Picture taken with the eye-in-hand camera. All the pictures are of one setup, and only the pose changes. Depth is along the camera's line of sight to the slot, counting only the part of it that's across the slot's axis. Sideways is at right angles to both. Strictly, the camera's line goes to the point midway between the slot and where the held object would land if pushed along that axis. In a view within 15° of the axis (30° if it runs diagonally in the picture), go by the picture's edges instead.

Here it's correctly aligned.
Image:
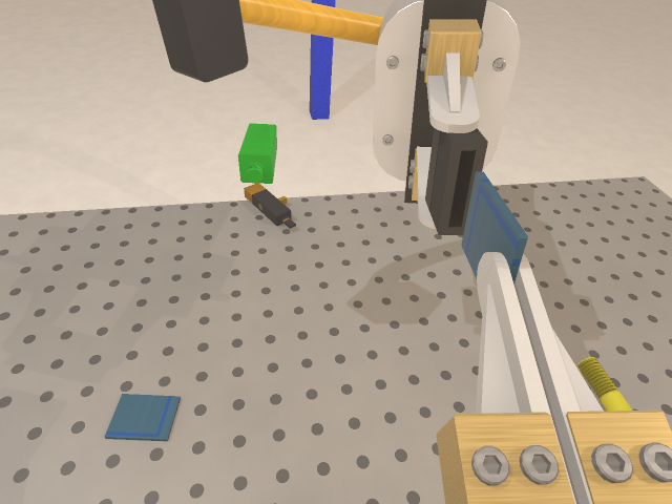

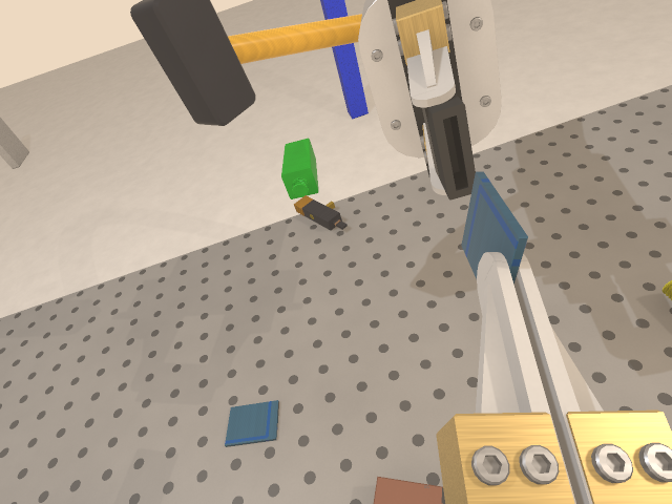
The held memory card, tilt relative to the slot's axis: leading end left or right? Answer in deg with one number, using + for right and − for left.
0

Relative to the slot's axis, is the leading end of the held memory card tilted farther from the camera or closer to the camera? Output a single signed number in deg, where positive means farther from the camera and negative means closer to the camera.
0

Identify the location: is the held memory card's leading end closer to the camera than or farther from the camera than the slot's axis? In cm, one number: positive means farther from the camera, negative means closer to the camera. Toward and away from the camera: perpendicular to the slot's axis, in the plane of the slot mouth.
0.3

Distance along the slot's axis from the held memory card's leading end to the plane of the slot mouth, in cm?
2.7 cm
